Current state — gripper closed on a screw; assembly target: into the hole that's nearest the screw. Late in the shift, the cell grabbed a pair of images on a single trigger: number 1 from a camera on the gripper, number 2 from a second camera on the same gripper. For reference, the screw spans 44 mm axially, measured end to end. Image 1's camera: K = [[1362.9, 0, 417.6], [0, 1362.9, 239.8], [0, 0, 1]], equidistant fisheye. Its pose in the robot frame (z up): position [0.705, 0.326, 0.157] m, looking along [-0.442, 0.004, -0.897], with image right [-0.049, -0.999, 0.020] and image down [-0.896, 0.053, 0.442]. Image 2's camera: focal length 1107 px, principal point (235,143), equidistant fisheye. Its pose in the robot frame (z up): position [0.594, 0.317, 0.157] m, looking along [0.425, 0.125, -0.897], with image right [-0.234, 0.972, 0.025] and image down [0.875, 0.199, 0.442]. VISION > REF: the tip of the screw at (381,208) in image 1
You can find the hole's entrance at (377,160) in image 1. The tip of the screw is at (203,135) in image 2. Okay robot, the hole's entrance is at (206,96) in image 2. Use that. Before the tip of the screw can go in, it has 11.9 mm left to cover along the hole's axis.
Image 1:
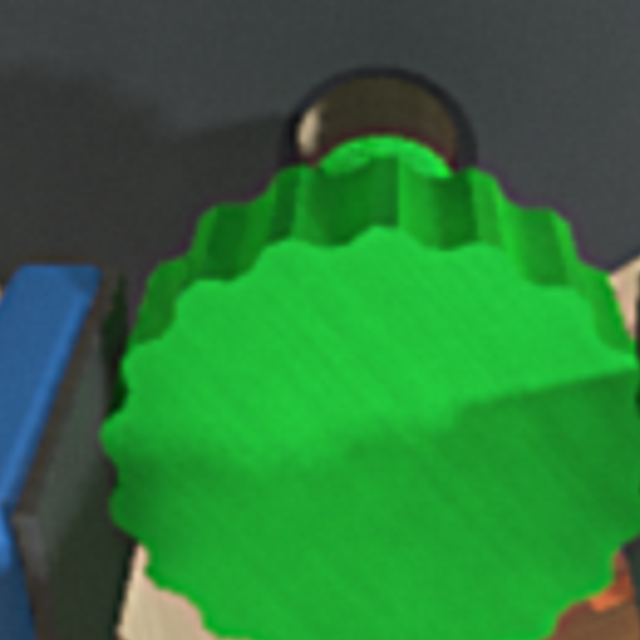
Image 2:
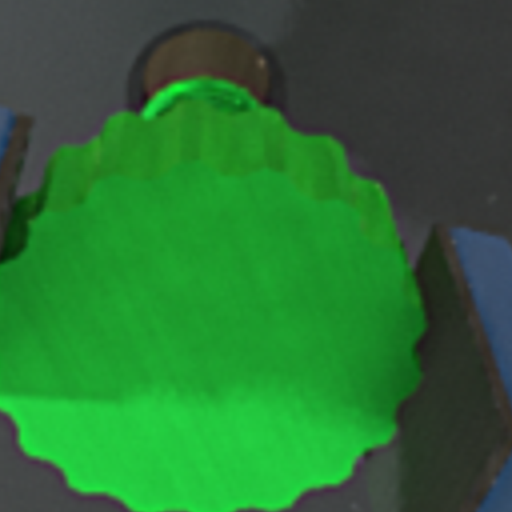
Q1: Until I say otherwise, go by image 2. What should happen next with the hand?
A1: It's lined up and straight, so slide it straight in.
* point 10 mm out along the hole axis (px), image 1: (377,200)
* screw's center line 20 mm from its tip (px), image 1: (380,309)
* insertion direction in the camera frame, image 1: [-0.02, -0.44, 0.90]
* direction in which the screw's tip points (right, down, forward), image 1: [-0.02, -0.44, 0.90]
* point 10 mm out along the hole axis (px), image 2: (206,129)
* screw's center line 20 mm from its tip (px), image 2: (202,219)
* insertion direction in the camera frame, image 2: [-0.03, -0.44, 0.90]
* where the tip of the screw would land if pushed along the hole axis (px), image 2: (203,95)
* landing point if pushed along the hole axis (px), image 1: (381,160)

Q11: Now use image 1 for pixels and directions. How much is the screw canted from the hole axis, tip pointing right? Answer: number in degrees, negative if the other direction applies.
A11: 0
